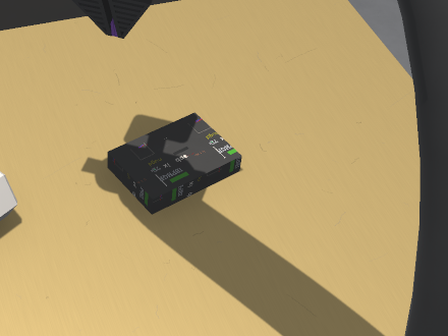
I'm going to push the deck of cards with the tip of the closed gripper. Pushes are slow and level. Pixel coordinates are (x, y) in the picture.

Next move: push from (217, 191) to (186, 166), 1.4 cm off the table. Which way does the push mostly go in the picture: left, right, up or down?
left

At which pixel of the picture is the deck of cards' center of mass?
(174, 161)

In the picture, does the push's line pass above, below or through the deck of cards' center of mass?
Through it

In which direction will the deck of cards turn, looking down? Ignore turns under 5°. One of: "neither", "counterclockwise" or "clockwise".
neither
